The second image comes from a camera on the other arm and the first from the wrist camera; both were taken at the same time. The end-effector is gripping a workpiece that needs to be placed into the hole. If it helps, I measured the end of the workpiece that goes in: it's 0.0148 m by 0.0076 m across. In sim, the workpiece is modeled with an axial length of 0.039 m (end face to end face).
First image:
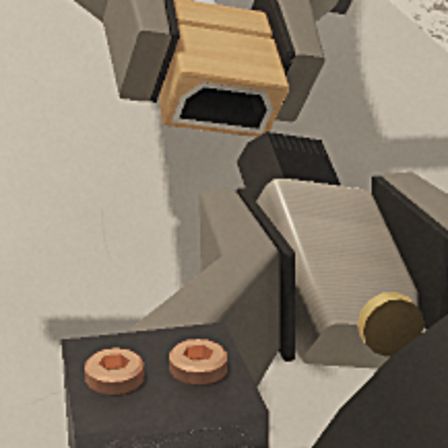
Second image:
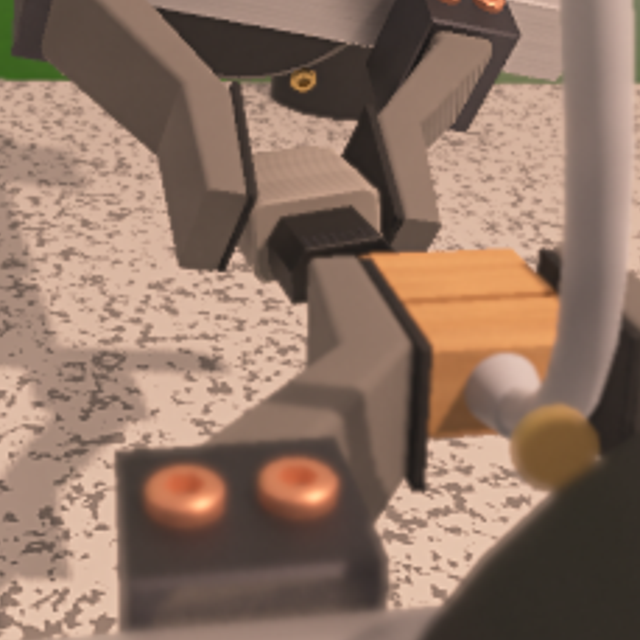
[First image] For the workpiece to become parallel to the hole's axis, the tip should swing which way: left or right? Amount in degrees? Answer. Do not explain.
4 degrees right

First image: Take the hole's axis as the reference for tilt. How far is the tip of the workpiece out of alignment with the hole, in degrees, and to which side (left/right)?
4 degrees, left

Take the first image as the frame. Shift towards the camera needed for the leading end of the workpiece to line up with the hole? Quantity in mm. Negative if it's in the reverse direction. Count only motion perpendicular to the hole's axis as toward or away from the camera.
3.9

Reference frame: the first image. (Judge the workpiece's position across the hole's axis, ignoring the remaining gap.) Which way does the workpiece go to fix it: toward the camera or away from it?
Toward the camera, 3.9 mm.

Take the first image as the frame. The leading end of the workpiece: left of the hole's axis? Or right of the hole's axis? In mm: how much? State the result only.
7.8 mm right

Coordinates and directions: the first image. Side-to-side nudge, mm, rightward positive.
-7.8 mm

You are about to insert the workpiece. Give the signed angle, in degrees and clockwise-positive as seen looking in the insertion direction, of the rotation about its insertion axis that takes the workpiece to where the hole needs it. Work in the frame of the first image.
-5°

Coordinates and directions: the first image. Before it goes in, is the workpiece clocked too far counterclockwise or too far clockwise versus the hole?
clockwise

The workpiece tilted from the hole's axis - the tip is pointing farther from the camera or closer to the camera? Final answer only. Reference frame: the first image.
Closer

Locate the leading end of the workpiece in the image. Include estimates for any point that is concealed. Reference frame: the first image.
[284, 150]

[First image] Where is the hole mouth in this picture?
[225, 107]

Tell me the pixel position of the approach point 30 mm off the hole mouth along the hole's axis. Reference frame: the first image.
[255, 239]

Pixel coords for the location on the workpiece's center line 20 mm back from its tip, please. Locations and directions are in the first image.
[320, 242]

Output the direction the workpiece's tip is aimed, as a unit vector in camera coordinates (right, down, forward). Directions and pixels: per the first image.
[-0.13, -0.66, 0.74]

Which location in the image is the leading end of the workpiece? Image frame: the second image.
[346, 270]

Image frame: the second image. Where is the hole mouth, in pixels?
[433, 298]

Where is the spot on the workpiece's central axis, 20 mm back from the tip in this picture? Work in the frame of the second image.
[304, 219]

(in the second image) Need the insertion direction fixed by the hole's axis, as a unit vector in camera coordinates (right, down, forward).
[0.13, 0.29, -0.95]

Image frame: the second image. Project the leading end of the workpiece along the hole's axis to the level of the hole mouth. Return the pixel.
[364, 299]

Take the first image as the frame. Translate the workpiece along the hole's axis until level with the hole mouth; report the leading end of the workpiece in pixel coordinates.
[273, 112]

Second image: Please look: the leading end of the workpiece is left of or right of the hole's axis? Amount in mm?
8.8 mm left
